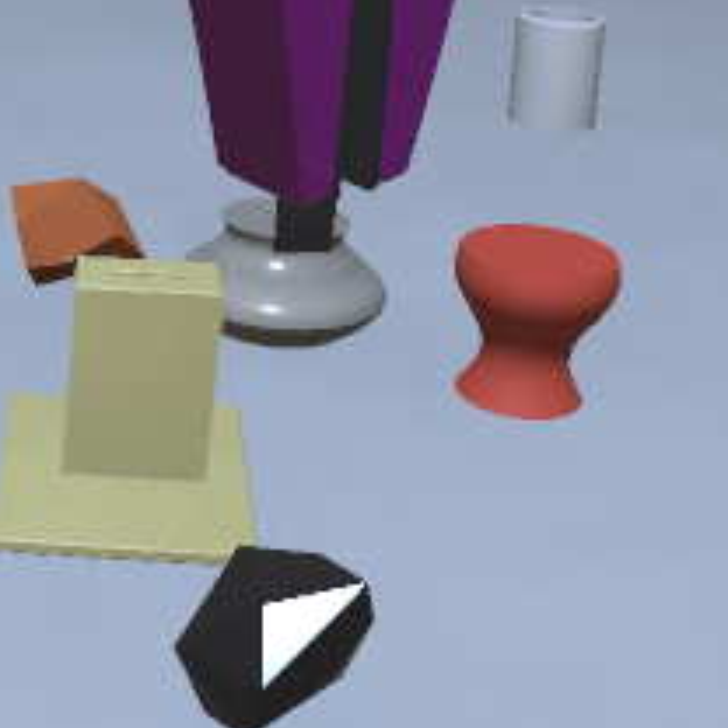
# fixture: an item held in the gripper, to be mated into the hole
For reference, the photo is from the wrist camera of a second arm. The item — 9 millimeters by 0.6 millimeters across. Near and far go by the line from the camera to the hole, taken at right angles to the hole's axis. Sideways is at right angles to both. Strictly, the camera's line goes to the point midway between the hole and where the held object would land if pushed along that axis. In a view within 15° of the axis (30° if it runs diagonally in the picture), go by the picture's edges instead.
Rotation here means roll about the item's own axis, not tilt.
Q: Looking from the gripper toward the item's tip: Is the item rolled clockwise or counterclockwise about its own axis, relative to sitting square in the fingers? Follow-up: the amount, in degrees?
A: Clockwise, 27°

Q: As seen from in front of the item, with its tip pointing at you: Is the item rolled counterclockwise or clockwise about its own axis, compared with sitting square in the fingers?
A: Counterclockwise

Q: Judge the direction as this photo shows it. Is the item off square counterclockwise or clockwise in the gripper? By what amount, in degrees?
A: Clockwise, 27°
